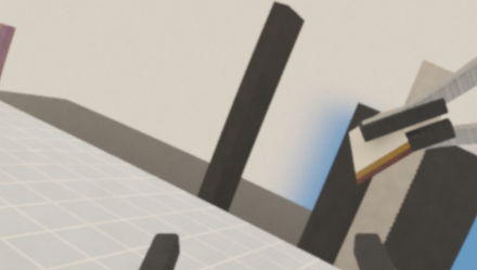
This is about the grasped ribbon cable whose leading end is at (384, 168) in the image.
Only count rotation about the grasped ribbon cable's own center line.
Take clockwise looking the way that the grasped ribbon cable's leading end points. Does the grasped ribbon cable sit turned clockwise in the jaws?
yes
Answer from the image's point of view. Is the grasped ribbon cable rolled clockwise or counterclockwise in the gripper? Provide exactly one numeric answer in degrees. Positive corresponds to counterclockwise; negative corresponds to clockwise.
13
